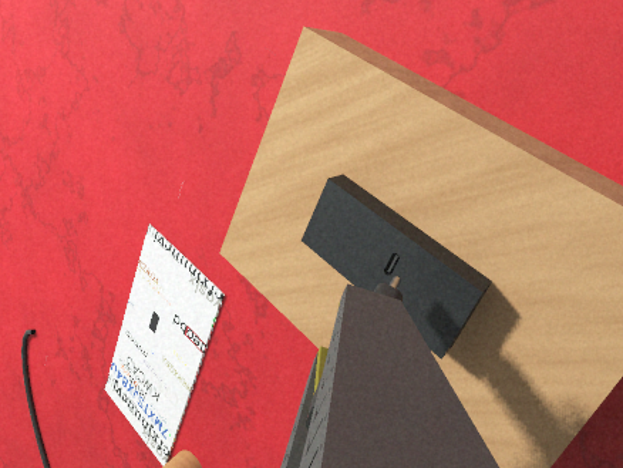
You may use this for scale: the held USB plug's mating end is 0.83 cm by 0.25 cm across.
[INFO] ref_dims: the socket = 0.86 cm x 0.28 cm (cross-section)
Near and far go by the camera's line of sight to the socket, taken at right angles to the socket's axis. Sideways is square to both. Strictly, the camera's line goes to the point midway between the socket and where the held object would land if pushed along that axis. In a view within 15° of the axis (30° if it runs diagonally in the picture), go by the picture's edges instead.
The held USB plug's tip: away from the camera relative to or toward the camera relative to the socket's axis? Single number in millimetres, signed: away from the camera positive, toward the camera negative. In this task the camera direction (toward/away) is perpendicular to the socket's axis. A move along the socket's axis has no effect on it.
-2.4
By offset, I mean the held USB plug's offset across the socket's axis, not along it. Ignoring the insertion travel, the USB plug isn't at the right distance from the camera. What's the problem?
It's too close to the camera.
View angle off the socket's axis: 34°
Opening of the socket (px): (391, 264)
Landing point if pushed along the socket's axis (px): (407, 276)
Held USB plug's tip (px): (393, 287)
